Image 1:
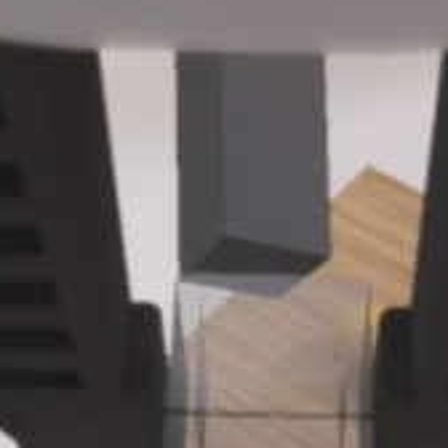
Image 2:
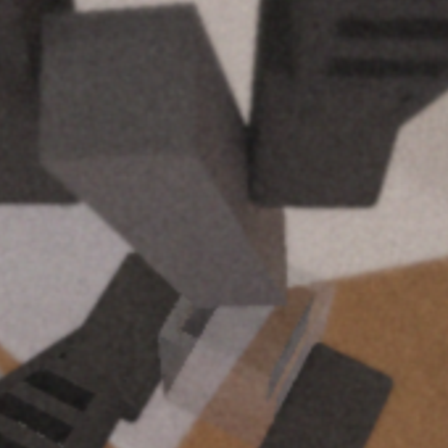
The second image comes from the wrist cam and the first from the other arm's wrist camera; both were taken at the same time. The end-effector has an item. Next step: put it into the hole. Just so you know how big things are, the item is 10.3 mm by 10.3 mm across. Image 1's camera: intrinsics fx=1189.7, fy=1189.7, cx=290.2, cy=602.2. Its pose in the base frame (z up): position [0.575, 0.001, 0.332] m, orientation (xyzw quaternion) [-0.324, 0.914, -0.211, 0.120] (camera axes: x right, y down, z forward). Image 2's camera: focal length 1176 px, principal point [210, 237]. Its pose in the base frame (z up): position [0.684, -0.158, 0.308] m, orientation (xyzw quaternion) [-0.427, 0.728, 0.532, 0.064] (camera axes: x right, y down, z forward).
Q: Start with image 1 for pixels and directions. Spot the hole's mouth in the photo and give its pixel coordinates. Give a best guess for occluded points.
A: [273, 335]
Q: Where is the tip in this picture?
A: [253, 269]
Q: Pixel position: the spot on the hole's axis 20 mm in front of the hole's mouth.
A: [278, 159]
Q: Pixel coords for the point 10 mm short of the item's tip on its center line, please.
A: [251, 164]
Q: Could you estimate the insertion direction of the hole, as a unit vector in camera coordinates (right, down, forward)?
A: [-0.02, 0.91, -0.42]
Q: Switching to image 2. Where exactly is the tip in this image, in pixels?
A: [241, 261]
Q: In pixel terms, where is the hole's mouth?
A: [248, 309]
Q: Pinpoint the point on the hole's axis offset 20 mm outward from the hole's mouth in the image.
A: [255, 231]
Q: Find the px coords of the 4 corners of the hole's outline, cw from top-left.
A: [226, 248], [314, 290], [270, 373], [180, 328]
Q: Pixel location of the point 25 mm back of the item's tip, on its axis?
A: [202, 204]
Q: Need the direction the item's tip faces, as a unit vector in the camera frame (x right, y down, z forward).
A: [0.17, 0.22, 0.96]
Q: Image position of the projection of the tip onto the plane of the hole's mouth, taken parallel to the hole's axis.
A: [238, 291]
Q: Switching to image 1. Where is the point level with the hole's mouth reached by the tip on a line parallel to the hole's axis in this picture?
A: [250, 345]
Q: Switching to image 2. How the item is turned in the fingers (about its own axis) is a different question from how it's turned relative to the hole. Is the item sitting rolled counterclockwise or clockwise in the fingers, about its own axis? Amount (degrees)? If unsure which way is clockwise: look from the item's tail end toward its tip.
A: 1° counterclockwise
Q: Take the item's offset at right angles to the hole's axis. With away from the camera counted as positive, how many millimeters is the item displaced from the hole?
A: 2.1 mm
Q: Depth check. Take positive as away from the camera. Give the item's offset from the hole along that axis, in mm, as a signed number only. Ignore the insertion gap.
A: +2.1
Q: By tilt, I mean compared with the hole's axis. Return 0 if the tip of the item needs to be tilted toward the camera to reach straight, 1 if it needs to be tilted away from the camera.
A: 0
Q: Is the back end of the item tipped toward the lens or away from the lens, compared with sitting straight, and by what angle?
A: Toward the lens, 14°
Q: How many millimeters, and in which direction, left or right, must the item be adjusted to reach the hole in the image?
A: 1.3 mm, right
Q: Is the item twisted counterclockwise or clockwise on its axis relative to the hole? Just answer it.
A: counterclockwise
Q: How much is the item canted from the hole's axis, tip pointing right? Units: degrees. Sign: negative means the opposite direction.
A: 9
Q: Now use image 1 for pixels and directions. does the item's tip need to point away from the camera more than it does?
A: no
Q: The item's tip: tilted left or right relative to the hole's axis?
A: right
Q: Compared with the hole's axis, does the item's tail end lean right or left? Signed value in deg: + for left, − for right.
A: 3
